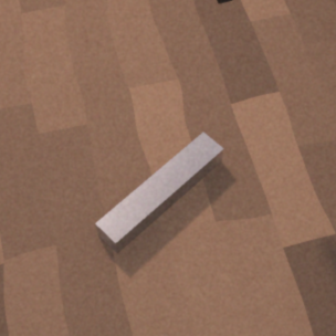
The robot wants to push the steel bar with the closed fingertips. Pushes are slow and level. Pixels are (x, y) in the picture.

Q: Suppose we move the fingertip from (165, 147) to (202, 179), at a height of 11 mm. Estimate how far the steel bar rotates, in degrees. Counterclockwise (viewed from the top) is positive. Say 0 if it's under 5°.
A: -28
